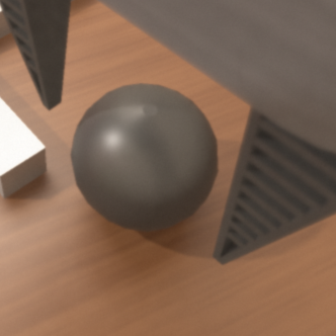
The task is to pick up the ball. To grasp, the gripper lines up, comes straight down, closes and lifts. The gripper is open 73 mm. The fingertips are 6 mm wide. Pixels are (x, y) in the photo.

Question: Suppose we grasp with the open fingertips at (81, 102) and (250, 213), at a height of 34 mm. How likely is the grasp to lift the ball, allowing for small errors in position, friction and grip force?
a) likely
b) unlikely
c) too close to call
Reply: a
